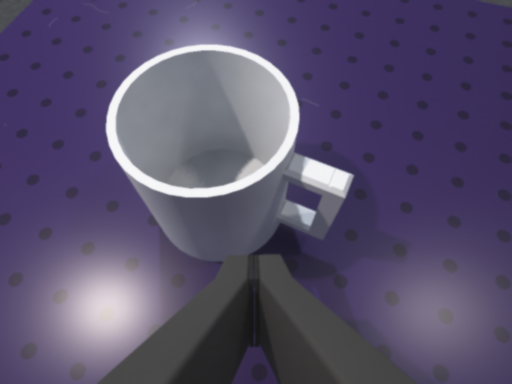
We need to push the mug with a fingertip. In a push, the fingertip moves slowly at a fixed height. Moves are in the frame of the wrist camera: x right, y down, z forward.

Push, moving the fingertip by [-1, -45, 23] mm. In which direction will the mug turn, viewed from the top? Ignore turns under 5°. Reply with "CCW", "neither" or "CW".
CCW

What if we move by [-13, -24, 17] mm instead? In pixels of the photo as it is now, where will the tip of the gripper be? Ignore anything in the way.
[223, 217]

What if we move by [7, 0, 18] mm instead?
[272, 274]

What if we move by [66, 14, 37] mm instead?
[392, 293]

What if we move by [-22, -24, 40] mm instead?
[208, 213]
